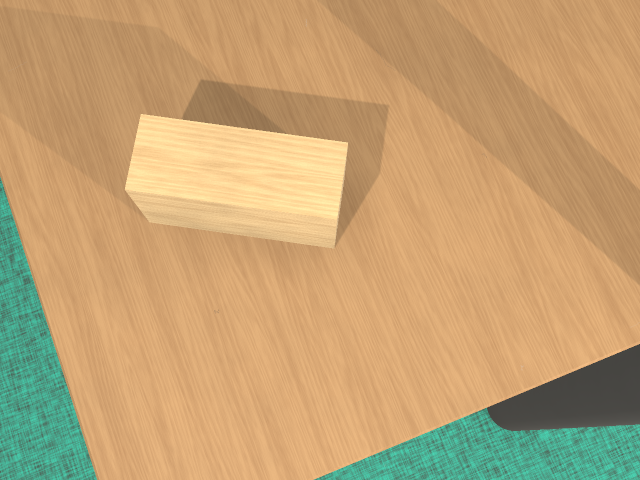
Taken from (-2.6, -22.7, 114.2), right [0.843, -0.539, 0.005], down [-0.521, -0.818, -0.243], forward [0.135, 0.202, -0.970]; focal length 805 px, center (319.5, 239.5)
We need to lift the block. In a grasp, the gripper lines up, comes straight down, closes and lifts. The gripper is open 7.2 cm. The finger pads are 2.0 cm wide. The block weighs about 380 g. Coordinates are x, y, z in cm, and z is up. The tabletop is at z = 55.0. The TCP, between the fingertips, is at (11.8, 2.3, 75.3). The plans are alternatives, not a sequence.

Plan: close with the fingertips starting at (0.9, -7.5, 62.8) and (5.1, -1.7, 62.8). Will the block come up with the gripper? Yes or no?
Yes

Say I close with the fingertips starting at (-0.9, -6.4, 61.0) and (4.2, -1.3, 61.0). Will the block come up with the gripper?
Yes

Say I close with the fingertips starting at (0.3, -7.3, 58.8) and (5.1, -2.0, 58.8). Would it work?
Yes.

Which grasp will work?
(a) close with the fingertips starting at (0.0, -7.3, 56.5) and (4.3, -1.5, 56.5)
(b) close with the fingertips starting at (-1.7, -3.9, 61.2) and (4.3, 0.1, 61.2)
(a)

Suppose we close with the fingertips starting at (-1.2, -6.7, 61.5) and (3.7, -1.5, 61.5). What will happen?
It's held firmly, and lifts cleanly.

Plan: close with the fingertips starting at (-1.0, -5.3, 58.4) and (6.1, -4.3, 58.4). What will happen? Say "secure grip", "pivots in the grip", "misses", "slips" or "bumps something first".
bumps something first
